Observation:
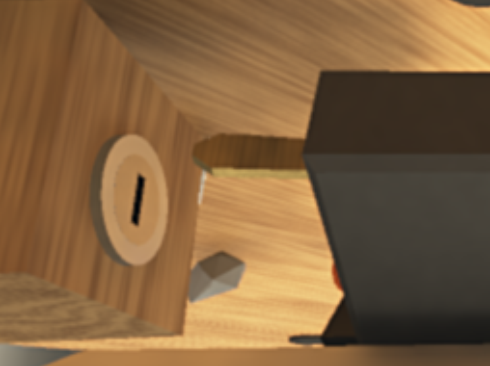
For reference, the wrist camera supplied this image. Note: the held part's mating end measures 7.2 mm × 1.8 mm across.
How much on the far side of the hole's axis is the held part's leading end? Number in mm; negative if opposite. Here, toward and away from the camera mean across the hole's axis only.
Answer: -1.3
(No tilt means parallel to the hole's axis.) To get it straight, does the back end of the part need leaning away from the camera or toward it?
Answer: Toward the camera
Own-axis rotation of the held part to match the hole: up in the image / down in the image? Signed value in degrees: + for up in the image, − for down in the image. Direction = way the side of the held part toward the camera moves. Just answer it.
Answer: -19
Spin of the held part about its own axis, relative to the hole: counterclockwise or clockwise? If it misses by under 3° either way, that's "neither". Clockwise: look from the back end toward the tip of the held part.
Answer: clockwise
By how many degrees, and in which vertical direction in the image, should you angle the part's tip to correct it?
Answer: 3° down
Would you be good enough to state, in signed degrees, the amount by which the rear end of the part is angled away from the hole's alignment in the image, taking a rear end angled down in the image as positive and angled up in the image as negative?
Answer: +3°
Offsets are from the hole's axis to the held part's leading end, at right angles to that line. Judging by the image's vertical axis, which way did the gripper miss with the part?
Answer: Up
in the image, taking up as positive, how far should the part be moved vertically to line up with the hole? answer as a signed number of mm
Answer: -6.4 mm
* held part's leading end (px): (194, 153)
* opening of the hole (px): (137, 199)
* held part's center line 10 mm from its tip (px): (268, 155)
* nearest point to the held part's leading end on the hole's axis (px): (200, 197)
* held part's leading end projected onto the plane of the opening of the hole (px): (130, 155)
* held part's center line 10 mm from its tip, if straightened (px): (265, 151)
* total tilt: 9°
